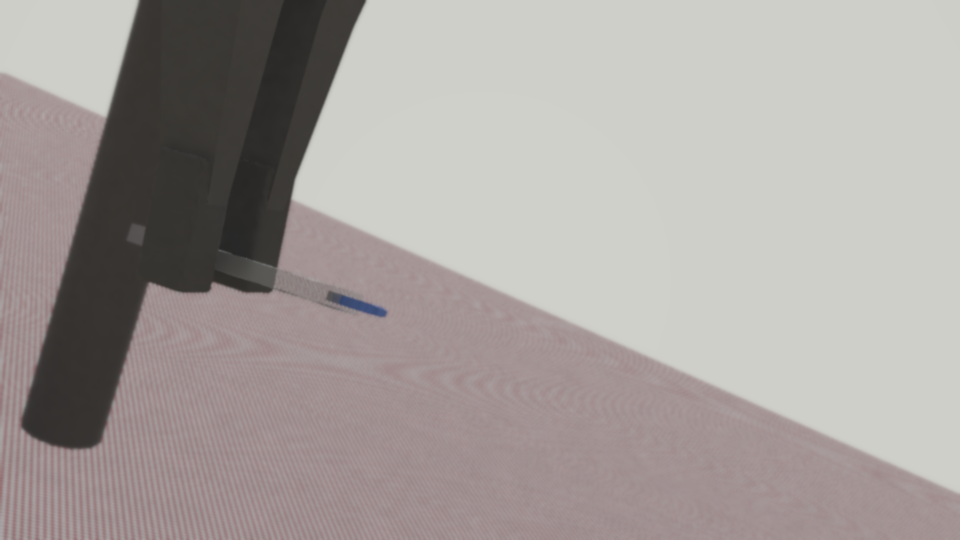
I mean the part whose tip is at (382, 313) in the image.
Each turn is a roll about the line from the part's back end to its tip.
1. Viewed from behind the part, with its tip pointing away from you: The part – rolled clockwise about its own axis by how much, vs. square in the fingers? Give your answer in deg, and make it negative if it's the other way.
-10
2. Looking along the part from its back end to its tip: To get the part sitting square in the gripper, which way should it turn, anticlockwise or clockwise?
clockwise
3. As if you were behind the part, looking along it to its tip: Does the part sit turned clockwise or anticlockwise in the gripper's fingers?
anticlockwise
